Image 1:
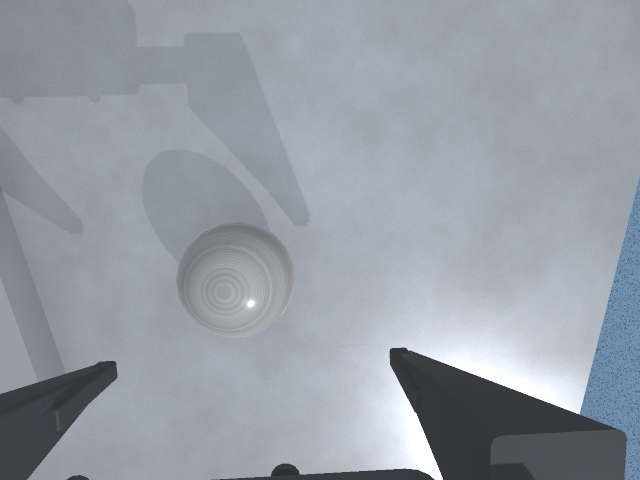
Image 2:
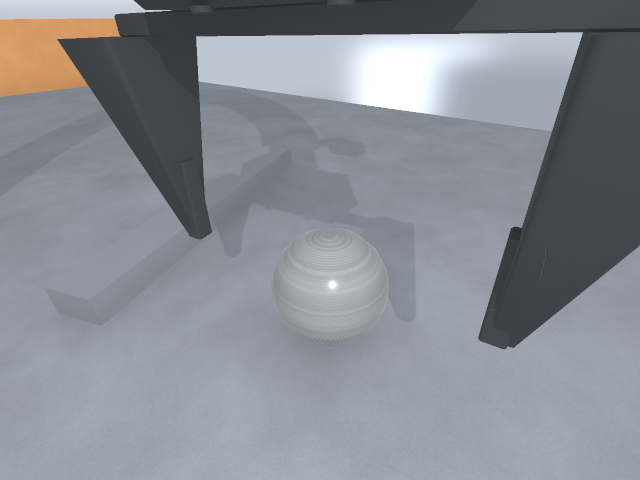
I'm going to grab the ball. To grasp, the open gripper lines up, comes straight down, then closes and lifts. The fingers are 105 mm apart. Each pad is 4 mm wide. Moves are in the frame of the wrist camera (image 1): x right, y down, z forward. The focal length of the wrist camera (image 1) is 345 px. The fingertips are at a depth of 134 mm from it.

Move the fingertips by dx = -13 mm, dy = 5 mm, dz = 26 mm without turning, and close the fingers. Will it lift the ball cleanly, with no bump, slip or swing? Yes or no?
No

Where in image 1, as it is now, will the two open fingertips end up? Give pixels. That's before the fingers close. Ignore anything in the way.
(122, 359) and (350, 349)

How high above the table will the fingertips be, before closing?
29 mm
